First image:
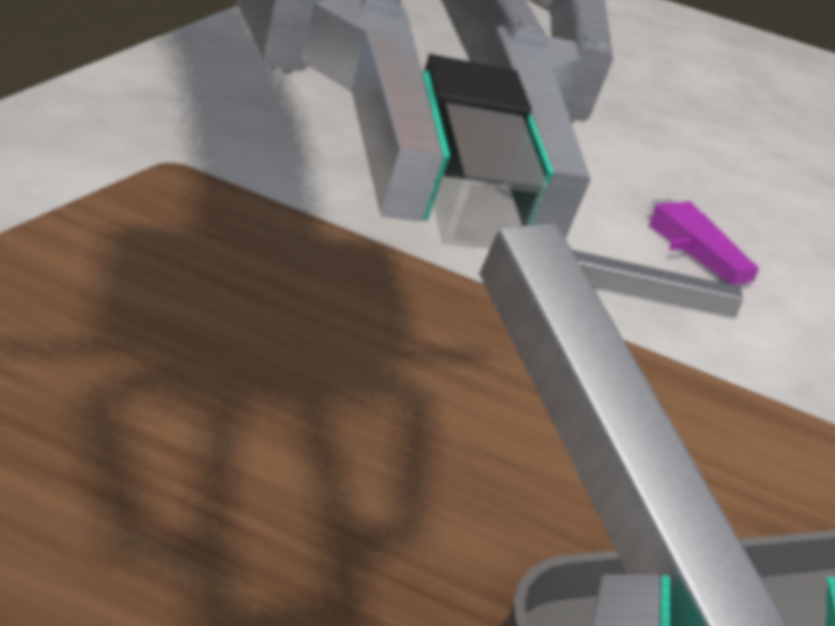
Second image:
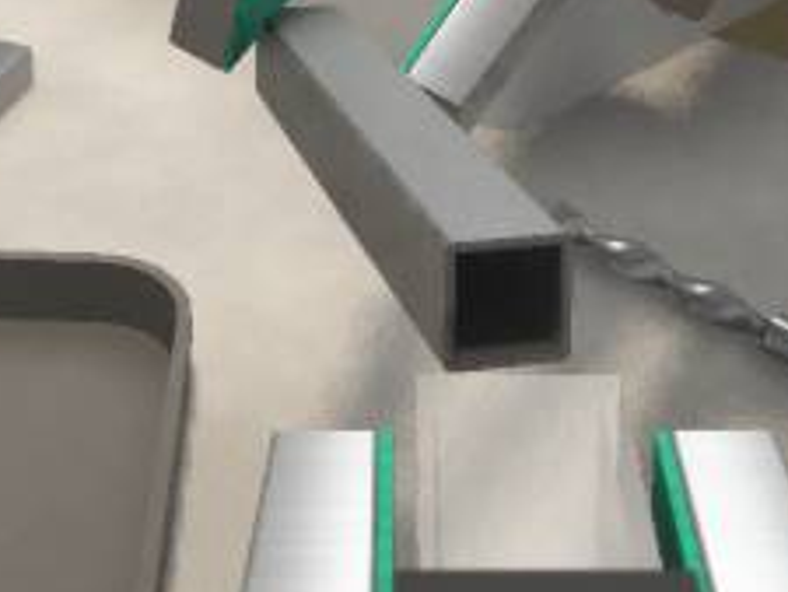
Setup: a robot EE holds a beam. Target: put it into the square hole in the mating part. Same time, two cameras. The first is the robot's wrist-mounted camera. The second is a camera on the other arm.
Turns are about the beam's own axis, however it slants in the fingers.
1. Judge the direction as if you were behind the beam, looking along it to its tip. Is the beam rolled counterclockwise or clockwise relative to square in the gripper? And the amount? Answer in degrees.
clockwise, 27°

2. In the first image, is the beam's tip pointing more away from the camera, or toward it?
away

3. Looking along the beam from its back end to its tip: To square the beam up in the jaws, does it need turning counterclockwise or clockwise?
counterclockwise
